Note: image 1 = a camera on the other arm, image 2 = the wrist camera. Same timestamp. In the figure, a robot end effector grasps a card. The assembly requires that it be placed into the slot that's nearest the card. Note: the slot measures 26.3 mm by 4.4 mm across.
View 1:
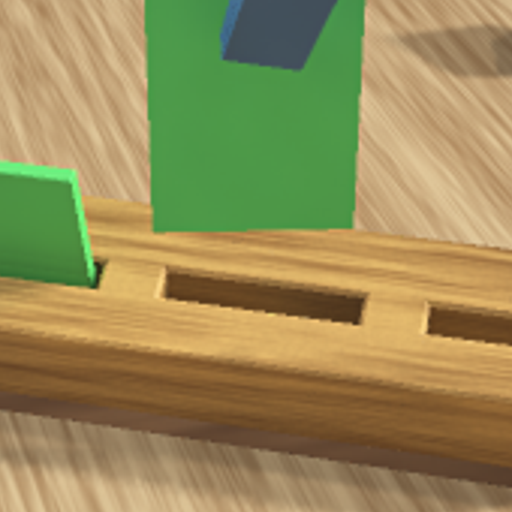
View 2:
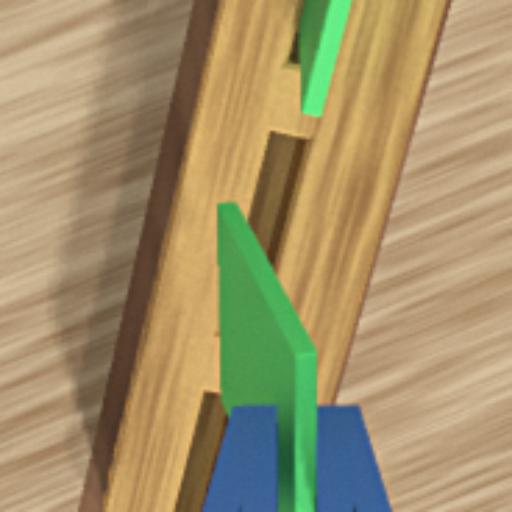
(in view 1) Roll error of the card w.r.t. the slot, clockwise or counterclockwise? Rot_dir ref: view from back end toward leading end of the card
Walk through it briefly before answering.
Across its leading end, its midline runs from (152, 228) to (352, 225)
Matched to the slot, that would run from (155, 214) to (351, 239)
So it's rolled about 14° counterclockwise
So: Counterclockwise
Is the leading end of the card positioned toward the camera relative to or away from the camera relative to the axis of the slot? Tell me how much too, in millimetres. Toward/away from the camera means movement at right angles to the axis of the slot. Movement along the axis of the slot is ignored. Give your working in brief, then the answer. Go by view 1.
View 1: leading end at (252, 226), slot at (261, 295)
View 2: leading end at (227, 301), slot at (262, 238)
Let g be the gap along the axis, d the offset away from view 1's camera, and s the offset to the right in view 1
s ≈ -0.5 mm
In view 1 it looks 8.2 mm out along the axis: 0.61 g + 0.79 d = 8.2
In view 2 it looks -3.5 mm across the axis (right is positive): 1.0 d + 0.05 s = -3.5
Solving: g = 17.9 mm, d = -3.5 mm
So: Toward, 3.5 mm
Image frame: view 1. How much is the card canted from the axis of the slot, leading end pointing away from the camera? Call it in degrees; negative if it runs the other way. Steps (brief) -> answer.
Leading end at (252, 226)
20 mm back along its center line: (253, 81)
If it were straight, that would be at (244, 110)
The difference has a component of 32.7 px away from the camera
At about 6.42 px/mm, that's 32.7 / 6.42 = 5.1 mm
Its back end leans asin(5.1 / 20) = 15° that way, so its leading end points toward the camera
So: -15
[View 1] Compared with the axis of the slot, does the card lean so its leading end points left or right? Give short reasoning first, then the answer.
Leading end at (252, 226)
20 mm back along its center line: (253, 81)
If it were straight, that would be at (244, 110)
The difference has a component of 11.2 px right
At about 8.97 px/mm, that's 11.2 / 8.97 = 1.2 mm
Its back end leans asin(1.2 / 20) = 3° that way, so its leading end points left
So: Left
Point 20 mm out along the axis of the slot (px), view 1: (254, 193)
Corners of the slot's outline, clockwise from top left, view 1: (166, 269), (364, 295), (359, 322), (158, 295)
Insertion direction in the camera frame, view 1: [0.06, 0.63, 0.78]
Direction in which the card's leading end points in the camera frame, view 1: [0.01, 0.81, 0.59]
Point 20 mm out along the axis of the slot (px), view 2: (259, 313)
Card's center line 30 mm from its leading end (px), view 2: (300, 455)
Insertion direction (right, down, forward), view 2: [0.01, -0.39, 0.92]
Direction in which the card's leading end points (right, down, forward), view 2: [-0.24, -0.43, 0.87]
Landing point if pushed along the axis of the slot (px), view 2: (232, 235)
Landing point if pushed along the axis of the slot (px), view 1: (258, 316)
